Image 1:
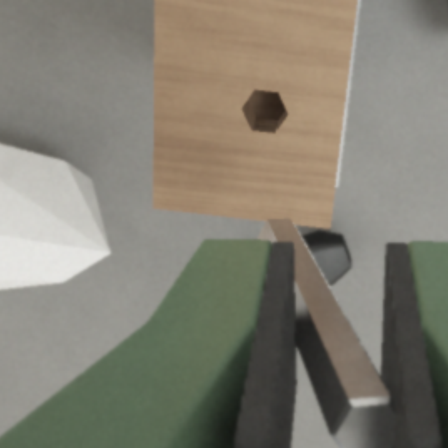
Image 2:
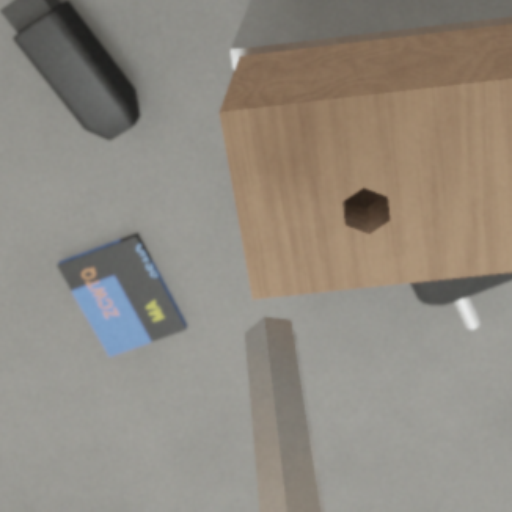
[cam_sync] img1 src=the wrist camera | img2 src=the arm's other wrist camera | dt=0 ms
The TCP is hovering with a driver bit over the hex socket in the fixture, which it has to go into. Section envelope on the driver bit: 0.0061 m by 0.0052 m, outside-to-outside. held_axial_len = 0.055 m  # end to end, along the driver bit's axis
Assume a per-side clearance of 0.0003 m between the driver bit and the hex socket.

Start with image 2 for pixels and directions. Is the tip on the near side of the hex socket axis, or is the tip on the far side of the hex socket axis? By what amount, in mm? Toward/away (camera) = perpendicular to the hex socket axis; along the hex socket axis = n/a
far side, 6 mm
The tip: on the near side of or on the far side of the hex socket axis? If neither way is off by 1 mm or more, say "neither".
far side
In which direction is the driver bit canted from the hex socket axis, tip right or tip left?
left
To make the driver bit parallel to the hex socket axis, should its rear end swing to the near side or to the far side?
near side
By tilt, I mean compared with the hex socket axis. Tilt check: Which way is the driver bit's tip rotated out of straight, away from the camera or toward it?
The tip is rotated 9° toward the camera.
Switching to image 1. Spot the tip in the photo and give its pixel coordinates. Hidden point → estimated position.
(279, 237)
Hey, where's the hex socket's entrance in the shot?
(264, 111)
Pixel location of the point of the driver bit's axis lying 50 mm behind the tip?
(357, 404)
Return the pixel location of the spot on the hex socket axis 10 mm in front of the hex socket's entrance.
(258, 130)
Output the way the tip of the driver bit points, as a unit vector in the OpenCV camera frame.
[-0.19, -0.38, 0.91]
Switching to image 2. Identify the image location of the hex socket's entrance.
(366, 211)
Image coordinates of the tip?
(270, 333)
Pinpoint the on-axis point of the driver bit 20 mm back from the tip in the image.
(292, 504)
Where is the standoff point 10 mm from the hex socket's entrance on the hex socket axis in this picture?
(370, 252)
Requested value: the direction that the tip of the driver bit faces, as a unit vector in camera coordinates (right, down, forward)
[-0.16, -0.45, 0.88]
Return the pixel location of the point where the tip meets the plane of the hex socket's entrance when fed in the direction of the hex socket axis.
(280, 249)
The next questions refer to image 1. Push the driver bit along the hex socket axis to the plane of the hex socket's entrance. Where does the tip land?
(286, 193)
